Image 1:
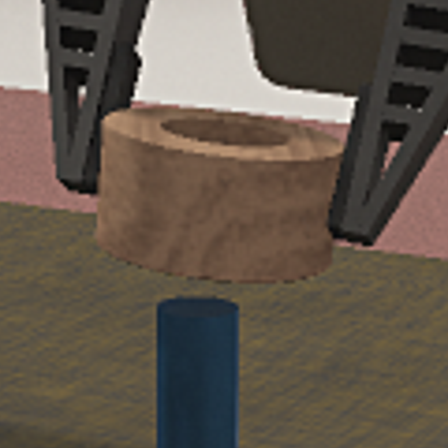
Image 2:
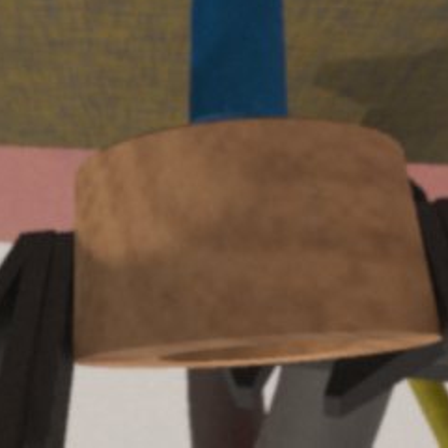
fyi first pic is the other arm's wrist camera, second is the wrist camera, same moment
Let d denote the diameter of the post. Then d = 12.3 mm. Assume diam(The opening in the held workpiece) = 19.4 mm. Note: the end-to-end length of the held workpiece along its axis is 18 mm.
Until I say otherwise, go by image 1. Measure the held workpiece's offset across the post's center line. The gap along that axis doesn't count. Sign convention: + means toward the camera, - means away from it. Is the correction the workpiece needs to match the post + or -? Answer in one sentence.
The correction is +.
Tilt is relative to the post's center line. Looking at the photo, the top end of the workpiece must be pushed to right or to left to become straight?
left
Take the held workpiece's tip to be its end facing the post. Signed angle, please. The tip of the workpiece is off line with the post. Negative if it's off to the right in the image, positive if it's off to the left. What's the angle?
5°
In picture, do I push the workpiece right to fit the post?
No
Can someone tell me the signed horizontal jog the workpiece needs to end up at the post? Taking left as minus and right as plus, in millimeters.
-2 mm
